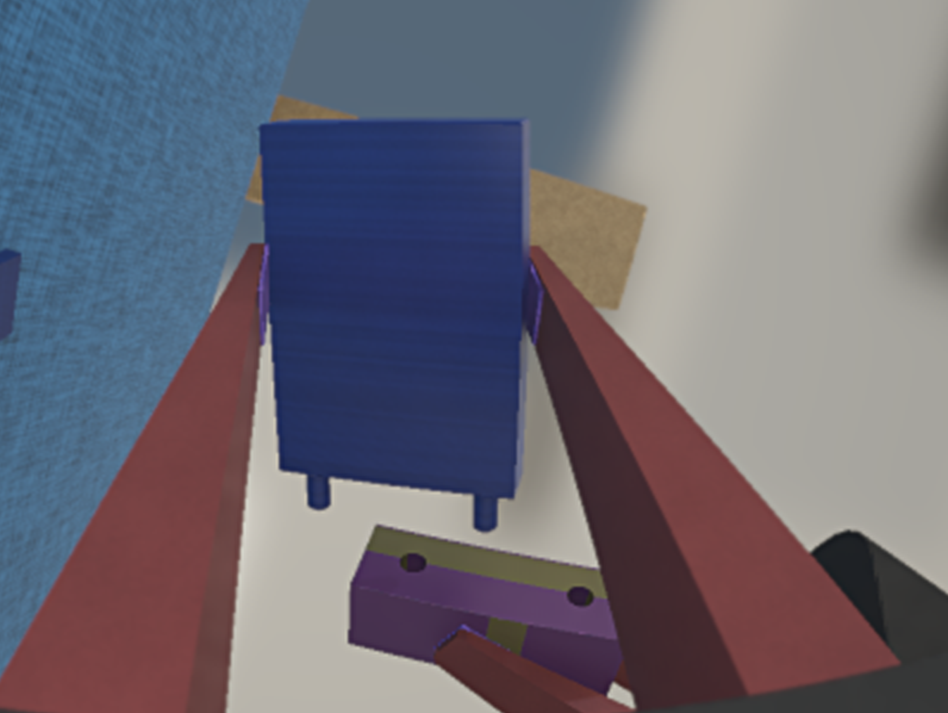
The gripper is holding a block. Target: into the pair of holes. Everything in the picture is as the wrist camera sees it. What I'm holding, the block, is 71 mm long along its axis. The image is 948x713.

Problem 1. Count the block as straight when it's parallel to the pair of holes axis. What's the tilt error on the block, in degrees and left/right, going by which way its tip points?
5° right
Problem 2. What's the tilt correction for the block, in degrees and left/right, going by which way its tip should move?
5° left
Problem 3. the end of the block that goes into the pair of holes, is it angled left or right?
right
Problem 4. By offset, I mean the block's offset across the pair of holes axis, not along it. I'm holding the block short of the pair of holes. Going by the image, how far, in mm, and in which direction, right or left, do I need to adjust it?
19.1 mm, right
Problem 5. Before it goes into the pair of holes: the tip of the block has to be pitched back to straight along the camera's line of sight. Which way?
Away from the lens
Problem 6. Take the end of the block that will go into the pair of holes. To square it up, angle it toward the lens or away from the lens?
Away from the lens
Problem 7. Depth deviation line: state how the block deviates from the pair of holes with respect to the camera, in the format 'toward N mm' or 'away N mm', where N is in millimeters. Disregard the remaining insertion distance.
away 6.0 mm
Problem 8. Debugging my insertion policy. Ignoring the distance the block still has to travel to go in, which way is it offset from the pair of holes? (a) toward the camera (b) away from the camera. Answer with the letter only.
b
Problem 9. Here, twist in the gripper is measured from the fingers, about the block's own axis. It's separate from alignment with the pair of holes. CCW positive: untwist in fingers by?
+20°
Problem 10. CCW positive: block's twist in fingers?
-20°
